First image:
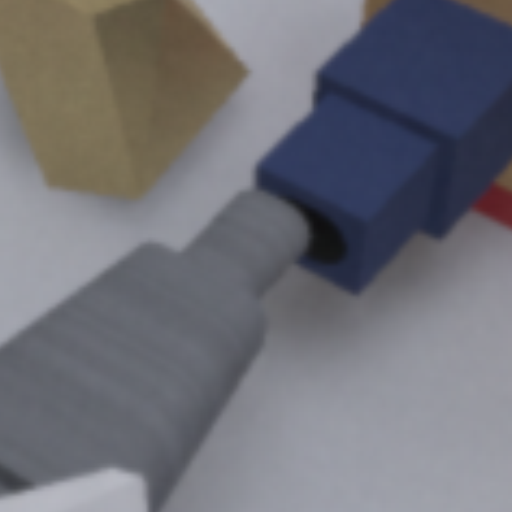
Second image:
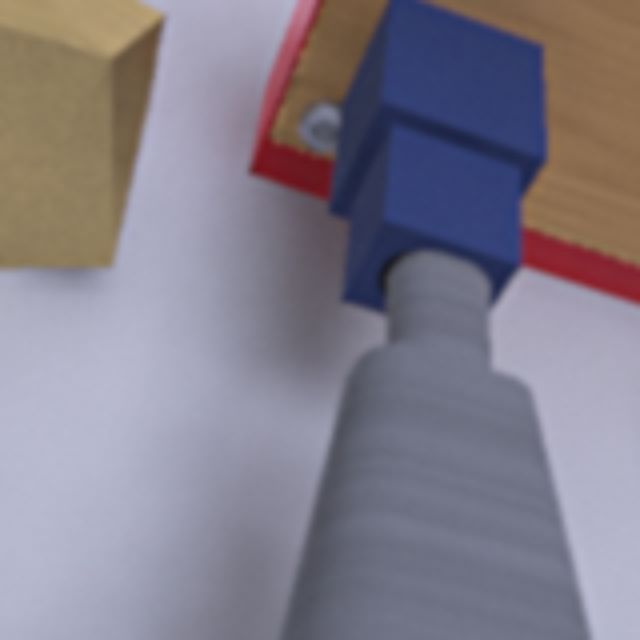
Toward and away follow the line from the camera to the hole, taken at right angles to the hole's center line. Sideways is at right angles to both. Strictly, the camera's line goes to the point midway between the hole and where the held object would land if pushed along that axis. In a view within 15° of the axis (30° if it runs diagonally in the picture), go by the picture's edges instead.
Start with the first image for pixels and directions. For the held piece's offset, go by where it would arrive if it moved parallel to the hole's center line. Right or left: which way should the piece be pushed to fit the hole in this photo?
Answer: It should be pushed to the right.

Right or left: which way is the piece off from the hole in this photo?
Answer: It's off to the left.

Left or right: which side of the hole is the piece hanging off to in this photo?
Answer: left

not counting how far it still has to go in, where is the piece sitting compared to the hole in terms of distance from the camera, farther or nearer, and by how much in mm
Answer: nearer, 4.0 mm

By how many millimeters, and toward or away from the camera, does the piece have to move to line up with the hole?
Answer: 4.0 mm away from the camera.
